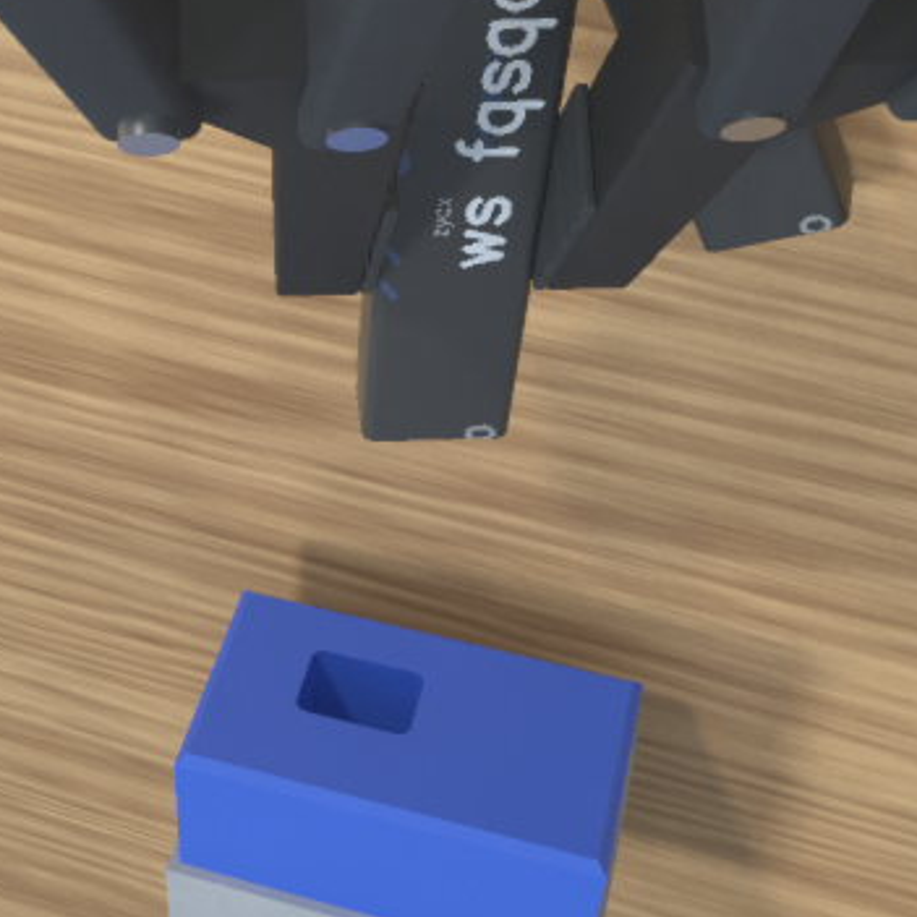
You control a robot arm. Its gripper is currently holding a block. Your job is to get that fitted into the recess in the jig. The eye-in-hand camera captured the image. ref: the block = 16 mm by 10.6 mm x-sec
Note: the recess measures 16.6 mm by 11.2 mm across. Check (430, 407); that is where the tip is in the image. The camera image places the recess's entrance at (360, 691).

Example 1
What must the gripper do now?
Roll the block 19° clockwise, as seen from its back end. Shift the block 5.8 mm left and 10.4 mm farther from the camera. Then slide it straight in.
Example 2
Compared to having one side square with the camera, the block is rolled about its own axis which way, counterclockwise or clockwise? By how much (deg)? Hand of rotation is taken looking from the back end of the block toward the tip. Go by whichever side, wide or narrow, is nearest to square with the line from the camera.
Counterclockwise, 11°
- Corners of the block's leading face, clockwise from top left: (354, 375), (495, 371), (509, 440), (362, 444)
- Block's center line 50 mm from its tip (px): (474, 25)
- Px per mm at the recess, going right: 7.1
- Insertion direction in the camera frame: [0.04, 0.70, 0.71]
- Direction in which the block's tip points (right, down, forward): [0.03, 0.67, 0.74]
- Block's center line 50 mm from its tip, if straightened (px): (467, 14)
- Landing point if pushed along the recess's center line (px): (397, 756)
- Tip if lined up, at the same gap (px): (383, 340)
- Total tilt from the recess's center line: 2°
